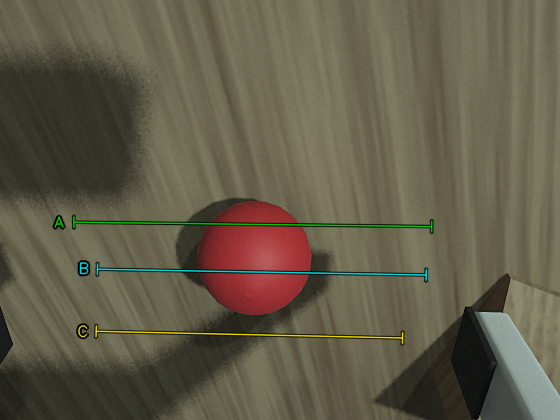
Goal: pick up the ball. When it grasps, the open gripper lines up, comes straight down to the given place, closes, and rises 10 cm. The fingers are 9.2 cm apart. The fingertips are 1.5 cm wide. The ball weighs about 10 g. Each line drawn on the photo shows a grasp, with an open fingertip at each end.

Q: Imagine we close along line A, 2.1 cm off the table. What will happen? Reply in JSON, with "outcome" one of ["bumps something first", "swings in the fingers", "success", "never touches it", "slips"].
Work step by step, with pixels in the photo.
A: Open fingertips: (73, 222) and (431, 226)
Way in: clear.
The fingers overlap it by 0.8 cm from their tips.
They meet a corner or a slope.
That's too steep for friction to hold.
Answer: {"outcome": "slips"}
